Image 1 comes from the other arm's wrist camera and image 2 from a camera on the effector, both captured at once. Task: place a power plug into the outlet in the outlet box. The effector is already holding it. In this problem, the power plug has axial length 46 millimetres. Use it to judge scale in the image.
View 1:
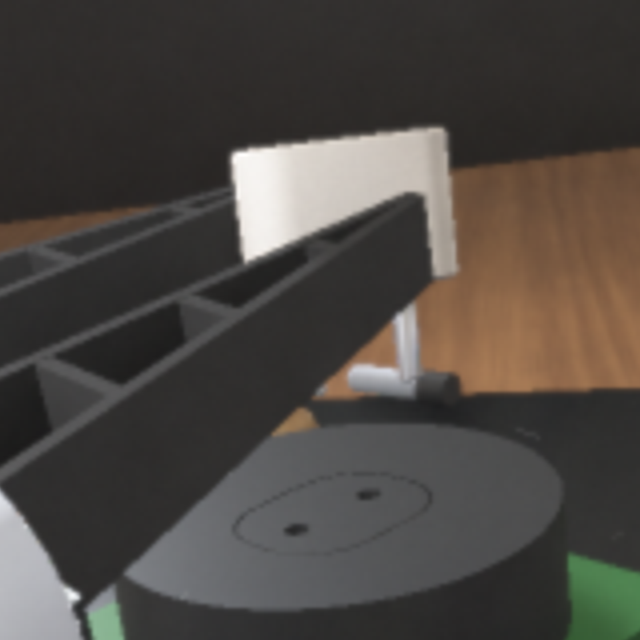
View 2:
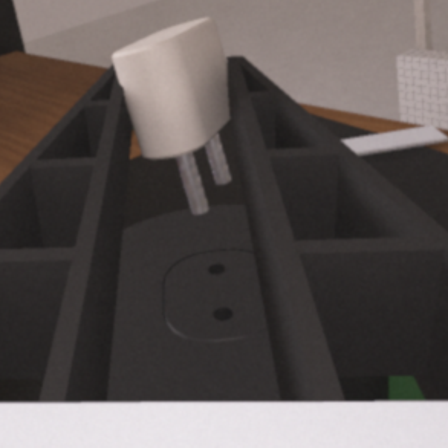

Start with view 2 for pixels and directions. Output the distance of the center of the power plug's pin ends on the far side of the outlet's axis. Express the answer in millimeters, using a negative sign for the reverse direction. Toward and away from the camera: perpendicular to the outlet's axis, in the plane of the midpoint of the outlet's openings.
+9.4
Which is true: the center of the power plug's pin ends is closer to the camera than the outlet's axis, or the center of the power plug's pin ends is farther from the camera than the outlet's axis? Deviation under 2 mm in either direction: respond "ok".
farther
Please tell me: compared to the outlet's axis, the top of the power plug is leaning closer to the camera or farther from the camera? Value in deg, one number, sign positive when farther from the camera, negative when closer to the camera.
+8
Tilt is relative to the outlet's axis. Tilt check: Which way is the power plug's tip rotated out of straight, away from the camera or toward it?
The tip is rotated 8° toward the camera.
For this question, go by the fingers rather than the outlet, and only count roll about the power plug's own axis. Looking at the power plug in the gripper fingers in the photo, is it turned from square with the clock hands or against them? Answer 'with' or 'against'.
with
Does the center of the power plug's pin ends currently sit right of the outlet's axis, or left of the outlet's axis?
right
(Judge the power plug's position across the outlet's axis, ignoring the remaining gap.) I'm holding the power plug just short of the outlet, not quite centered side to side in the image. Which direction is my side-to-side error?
Rightward.
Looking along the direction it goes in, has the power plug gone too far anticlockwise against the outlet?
No
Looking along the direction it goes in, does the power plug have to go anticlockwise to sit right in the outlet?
Yes
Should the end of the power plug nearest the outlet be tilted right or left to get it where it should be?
left
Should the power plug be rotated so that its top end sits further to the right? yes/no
yes
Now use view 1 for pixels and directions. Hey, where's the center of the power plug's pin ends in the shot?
[363, 387]
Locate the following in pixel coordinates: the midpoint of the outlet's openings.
[333, 511]
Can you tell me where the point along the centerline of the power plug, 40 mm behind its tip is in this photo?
[341, 171]
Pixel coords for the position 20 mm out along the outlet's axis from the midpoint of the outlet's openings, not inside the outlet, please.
[320, 413]
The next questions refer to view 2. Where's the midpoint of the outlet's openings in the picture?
[219, 290]
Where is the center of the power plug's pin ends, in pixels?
[213, 196]
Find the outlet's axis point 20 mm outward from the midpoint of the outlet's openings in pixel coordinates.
[208, 223]
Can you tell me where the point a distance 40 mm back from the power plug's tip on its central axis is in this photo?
[171, 54]
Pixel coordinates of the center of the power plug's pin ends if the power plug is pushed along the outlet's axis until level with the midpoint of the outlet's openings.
[225, 268]
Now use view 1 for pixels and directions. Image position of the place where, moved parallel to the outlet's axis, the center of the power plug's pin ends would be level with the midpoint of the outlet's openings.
[376, 497]
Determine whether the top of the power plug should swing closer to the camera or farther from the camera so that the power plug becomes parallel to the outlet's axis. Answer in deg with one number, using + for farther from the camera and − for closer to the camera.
-10
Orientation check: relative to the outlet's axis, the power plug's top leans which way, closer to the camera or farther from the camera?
farther
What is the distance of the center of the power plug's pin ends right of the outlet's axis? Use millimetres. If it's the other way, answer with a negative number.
+8.5
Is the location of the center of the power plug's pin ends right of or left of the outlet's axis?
right
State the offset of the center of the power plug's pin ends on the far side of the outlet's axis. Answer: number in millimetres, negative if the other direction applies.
+4.6
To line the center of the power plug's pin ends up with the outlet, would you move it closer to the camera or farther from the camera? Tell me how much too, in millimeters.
closer, 4.6 mm
